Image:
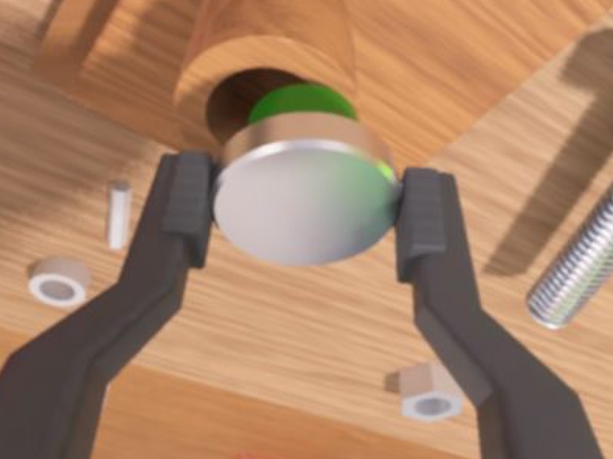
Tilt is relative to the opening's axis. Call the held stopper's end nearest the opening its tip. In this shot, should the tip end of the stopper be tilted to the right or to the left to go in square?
It should be tilted to the right.
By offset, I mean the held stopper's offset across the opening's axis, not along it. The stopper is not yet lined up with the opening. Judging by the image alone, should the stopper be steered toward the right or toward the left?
Toward the left
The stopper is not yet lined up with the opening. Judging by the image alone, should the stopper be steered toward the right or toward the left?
Toward the left
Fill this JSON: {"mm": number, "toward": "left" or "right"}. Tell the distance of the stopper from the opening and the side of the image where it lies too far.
{"mm": 8.2, "toward": "right"}
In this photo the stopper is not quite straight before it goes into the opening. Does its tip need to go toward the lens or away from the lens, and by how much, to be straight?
Away from the lens, 3°
